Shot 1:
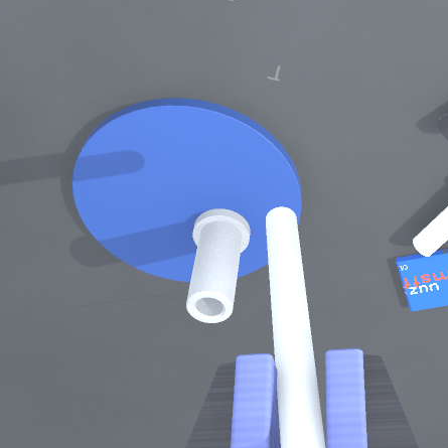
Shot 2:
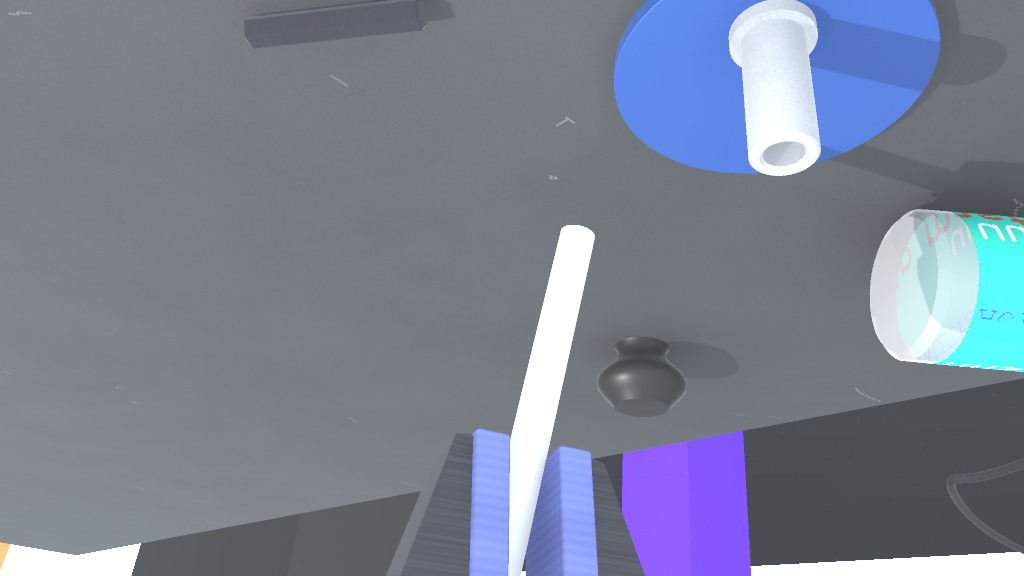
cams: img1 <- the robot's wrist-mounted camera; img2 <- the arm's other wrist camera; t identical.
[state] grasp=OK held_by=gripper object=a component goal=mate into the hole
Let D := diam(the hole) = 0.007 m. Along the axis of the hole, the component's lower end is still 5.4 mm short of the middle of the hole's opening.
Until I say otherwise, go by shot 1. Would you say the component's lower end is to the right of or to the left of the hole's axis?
right
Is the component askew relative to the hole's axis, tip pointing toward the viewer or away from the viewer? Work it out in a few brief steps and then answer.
Tip at (281, 219)
50 mm back along its center line: (298, 395)
If it were straight, that would be at (265, 417)
The difference has a component of 22.3 px toward the viewer
At about 3.67 px/mm, that's 22.3 / 3.67 = 6.1 mm
Its back end leans asin(6.1 / 50) = 7° that way, so its tip points away from the viewer
Answer: away
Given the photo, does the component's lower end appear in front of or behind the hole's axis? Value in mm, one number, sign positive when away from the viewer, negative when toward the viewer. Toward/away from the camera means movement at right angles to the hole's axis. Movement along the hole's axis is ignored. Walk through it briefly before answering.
Shot 1: tip at (281, 219), hole at (209, 308)
Shot 2: tip at (577, 234), hole at (784, 156)
Let g be the gap along the axis, d the offset away from shot 1's camera, and s the offset to the right in shot 1
s ≈ 13.9 mm
In shot 1 it looks -21.1 mm out along the axis: 0.75 g + 0.67 d - 0.03 s = -21.1
In shot 2 it looks 9.1 mm out along the axis: 0.8 g - 0.32 d - 0.51 s = 9.1
Solving: g = 5.4 mm, d = -37.0 mm
Answer: -37.0
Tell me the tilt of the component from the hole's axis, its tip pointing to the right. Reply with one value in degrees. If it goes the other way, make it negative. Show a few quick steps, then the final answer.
Tip at (281, 219)
50 mm back along its center line: (298, 395)
If it were straight, that would be at (265, 417)
The difference has a component of 28.0 px to the right
At about 6.07 px/mm, that's 28.0 / 6.07 = 4.6 mm
Its back end leans asin(4.6 / 50) = 5° that way, so its tip points to the left
Answer: -5
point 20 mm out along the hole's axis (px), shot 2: (794, 257)
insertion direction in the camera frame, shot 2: [0.09, -0.88, 0.47]
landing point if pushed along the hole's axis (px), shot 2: (579, 211)
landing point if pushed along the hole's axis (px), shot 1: (282, 203)
